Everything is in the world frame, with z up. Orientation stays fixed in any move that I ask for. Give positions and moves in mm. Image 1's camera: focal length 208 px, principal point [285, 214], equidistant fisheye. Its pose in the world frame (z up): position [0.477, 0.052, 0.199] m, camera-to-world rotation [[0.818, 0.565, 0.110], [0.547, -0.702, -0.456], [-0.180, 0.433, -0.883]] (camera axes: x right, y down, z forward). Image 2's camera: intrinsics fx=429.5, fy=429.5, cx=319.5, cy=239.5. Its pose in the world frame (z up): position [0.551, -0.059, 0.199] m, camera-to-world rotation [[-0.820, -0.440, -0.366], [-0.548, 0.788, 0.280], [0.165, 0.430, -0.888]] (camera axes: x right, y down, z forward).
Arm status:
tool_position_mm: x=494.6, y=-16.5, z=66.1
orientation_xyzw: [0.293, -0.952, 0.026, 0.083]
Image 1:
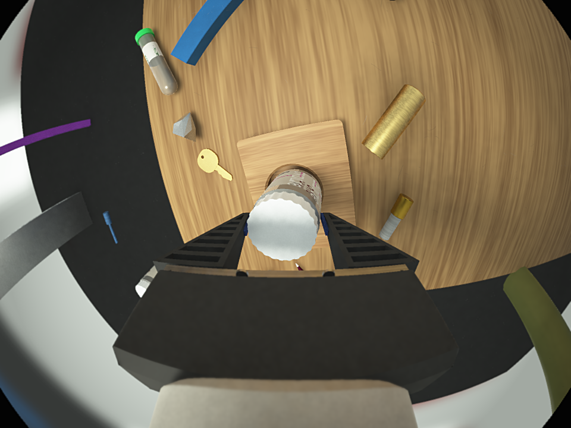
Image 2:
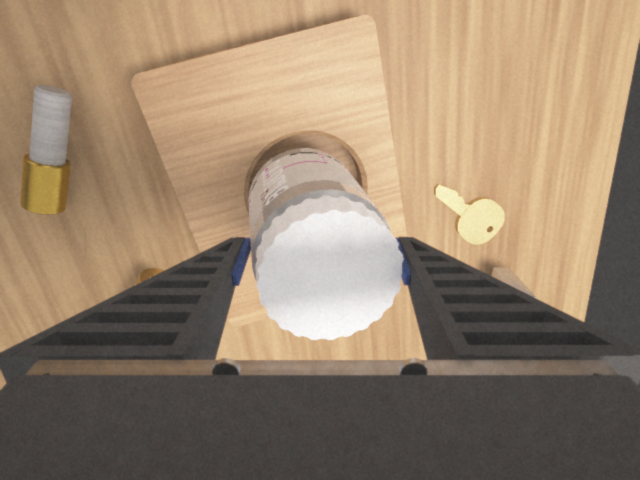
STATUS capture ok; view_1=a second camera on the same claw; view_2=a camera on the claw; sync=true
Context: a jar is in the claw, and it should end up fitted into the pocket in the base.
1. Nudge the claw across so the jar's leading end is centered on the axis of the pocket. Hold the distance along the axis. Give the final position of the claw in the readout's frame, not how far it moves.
x=493.0, y=-19.1, z=66.1

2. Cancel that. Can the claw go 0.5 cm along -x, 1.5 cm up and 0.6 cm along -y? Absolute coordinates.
x=489.6, y=-22.5, z=81.1

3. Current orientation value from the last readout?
[0.293, -0.952, 0.026, 0.083]
